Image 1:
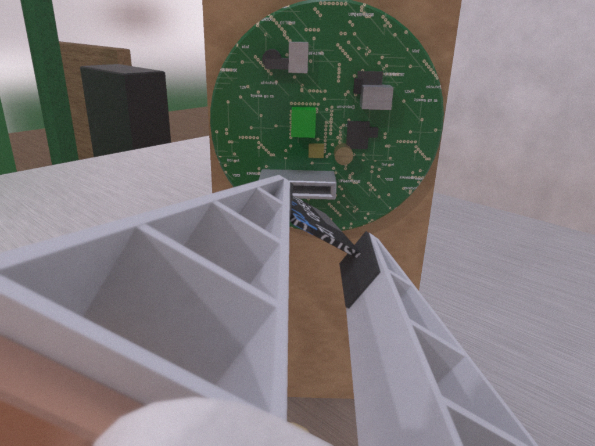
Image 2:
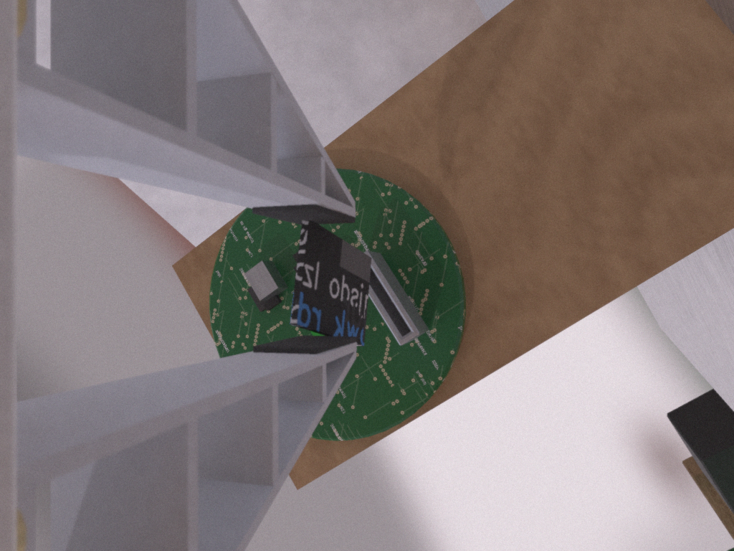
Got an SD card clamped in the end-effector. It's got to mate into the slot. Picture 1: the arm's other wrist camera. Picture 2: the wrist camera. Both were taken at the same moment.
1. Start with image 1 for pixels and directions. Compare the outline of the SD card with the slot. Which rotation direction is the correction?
Counterclockwise
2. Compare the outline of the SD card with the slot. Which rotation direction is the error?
Clockwise
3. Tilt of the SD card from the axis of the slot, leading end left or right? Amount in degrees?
left, 17.0°
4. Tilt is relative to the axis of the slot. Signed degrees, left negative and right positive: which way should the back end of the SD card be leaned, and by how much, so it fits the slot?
-17.0°
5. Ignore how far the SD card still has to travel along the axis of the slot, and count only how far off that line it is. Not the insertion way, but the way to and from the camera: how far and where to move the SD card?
1.2 mm farther from the camera
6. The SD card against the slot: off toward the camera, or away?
toward the camera
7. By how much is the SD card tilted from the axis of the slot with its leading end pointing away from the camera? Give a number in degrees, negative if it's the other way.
0.9
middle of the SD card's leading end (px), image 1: (296, 200)
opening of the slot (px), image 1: (297, 190)
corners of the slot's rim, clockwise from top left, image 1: (263, 185), (331, 187), (330, 195), (263, 193)
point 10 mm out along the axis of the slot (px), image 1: (296, 199)
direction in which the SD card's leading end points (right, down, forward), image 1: [-0.28, -0.38, 0.88]
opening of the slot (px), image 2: (383, 297)
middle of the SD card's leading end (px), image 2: (364, 301)
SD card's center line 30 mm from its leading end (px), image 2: (304, 272)
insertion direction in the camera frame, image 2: [0.30, 0.01, 0.95]
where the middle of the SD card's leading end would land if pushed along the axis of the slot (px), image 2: (379, 299)
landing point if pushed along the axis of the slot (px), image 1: (297, 187)
